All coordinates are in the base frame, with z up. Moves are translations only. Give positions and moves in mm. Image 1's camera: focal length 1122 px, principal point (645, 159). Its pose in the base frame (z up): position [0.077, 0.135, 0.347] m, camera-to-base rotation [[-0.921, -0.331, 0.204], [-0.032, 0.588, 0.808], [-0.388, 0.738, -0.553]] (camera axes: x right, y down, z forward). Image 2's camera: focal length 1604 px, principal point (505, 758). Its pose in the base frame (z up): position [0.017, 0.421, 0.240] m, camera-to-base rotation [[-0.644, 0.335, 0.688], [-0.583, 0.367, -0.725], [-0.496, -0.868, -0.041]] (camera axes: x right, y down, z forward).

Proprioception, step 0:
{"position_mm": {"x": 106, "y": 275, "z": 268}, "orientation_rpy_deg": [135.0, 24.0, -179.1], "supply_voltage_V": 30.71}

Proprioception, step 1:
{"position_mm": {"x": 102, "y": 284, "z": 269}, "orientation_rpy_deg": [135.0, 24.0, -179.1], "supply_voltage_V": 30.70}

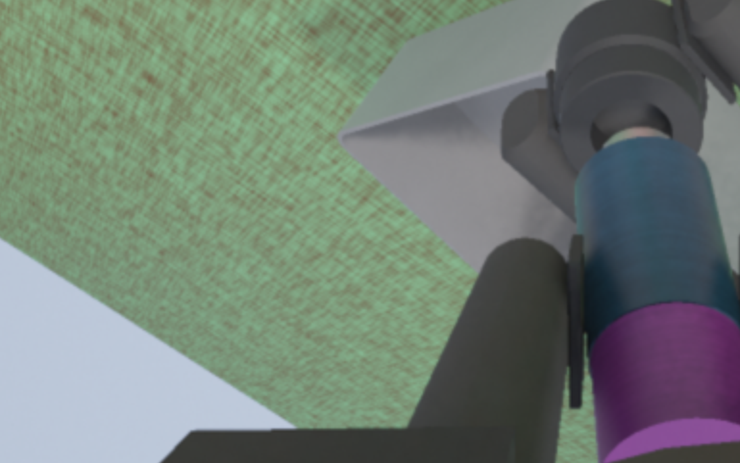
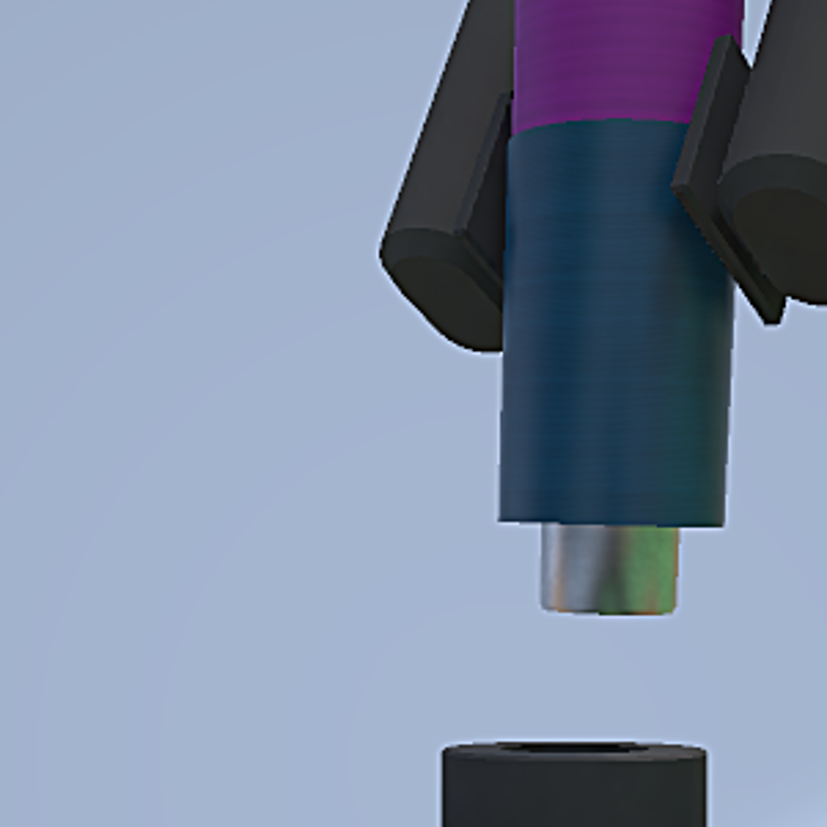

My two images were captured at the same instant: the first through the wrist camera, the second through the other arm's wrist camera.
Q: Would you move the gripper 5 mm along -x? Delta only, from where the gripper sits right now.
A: {"x": -5, "y": 0, "z": 0}
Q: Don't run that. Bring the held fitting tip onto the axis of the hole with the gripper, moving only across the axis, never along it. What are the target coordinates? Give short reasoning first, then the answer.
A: Now at {"x": 102, "y": 284, "z": 269}
Move by {"x": 0, "y": 4, "z": 2}
x: 102 + 0 = 102
y: 284 + 4 = 288
z: 269 + 2 = 271
Final answer: {"x": 102, "y": 288, "z": 271}
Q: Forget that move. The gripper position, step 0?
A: {"x": 106, "y": 275, "z": 268}
